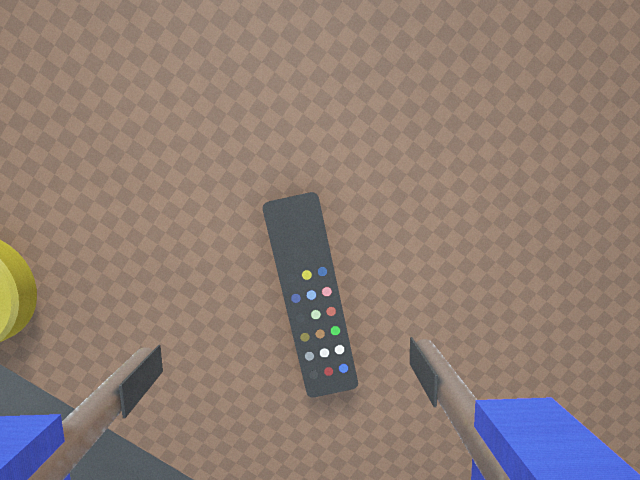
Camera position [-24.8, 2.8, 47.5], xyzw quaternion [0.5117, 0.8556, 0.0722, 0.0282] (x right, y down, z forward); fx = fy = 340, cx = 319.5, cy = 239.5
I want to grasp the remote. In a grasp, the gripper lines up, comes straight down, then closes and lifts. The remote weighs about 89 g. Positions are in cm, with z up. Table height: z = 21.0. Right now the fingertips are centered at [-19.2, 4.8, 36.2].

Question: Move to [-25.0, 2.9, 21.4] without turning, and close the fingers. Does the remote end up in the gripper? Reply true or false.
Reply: false
